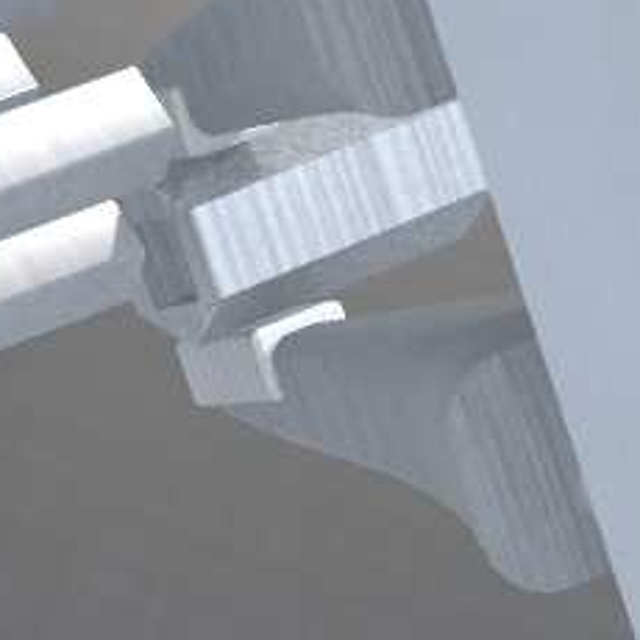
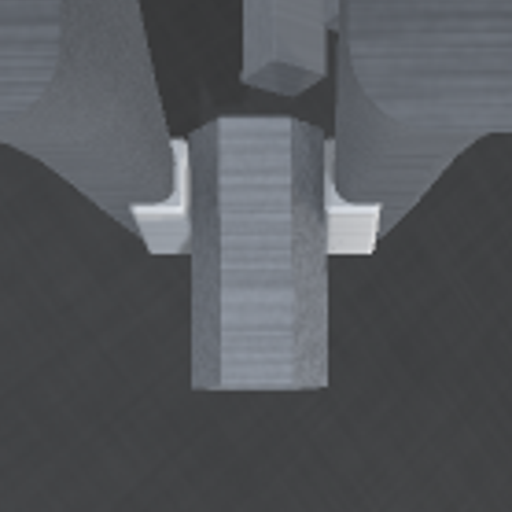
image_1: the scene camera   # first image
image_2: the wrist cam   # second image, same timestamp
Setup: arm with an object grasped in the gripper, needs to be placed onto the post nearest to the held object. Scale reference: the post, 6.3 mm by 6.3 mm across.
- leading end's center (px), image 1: [162, 263]
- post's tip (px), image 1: [118, 244]
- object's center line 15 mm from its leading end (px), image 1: [319, 199]
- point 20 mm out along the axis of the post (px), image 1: [351, 157]
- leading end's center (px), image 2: [257, 130]
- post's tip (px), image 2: [283, 79]
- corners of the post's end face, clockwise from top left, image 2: [240, 82], [273, 59], [327, 75], [292, 97]
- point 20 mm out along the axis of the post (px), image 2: [282, 270]
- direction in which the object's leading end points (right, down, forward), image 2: [-0.01, -1.00, 0.04]
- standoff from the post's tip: 4.1 mm
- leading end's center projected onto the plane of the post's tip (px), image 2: [257, 92]
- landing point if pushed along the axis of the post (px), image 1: [113, 282]
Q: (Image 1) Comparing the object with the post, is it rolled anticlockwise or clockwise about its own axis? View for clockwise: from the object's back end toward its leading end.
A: anticlockwise
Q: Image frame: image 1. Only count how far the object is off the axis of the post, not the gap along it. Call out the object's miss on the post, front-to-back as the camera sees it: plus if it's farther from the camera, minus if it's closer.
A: +3.4 mm
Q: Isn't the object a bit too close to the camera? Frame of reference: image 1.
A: No
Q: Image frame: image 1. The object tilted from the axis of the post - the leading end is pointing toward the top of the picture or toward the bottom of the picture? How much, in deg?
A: 1° down
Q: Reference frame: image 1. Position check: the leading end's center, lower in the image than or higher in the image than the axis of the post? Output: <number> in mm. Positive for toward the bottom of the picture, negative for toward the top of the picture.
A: 2.5
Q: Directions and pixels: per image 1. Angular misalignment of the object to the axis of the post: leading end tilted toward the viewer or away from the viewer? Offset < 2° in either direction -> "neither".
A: toward
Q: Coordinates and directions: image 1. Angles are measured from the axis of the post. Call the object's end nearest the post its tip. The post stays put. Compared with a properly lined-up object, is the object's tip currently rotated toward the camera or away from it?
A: The tip is rotated 8° toward the camera.
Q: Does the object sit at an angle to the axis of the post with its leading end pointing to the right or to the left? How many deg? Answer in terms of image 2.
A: 1° left
